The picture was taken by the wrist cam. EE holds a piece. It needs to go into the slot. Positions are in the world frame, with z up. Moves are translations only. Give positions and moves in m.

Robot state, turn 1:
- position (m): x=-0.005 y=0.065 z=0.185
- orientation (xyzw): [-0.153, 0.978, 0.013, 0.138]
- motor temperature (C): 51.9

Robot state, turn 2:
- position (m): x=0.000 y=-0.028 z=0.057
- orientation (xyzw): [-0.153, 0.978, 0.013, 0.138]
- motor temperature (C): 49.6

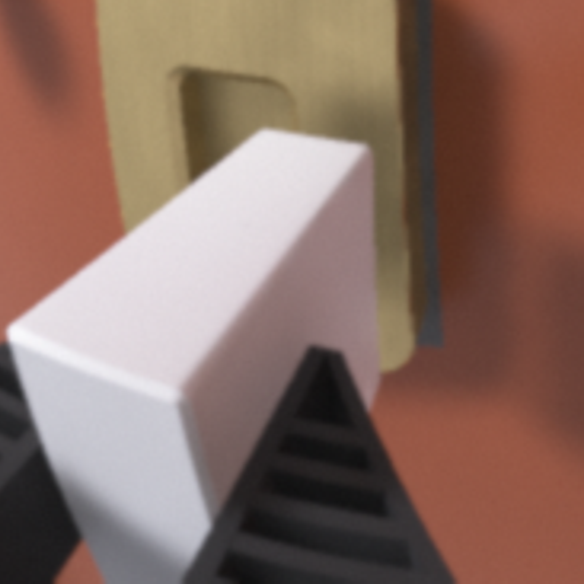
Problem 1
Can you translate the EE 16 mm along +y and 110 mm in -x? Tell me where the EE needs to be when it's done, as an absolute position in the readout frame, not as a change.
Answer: x=-0.110 y=-0.012 z=0.057
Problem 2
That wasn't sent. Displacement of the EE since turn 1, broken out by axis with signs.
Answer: x=0.005 y=-0.093 z=-0.128
